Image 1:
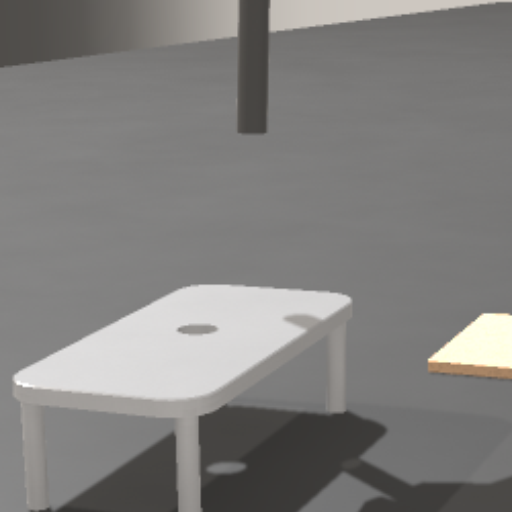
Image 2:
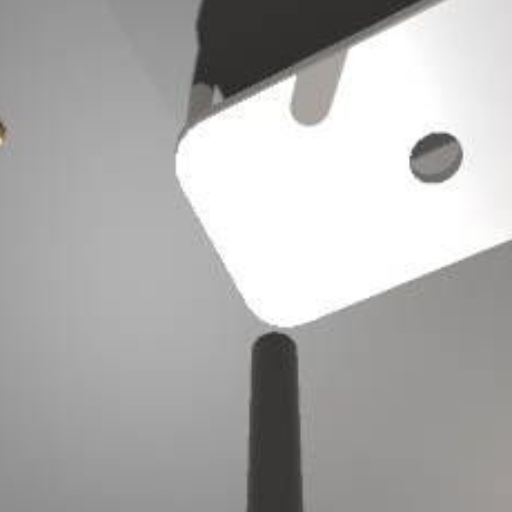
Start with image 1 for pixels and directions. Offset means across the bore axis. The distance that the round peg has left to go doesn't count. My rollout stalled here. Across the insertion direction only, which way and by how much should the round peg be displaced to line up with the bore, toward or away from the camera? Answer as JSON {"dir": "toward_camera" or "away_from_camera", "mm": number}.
{"dir": "toward_camera", "mm": 30.9}

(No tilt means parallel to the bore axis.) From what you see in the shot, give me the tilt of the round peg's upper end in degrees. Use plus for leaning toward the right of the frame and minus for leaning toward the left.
2.2°

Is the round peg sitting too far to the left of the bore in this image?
No

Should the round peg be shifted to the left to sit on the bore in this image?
Yes

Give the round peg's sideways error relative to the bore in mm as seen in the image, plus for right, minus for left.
+14.7 mm
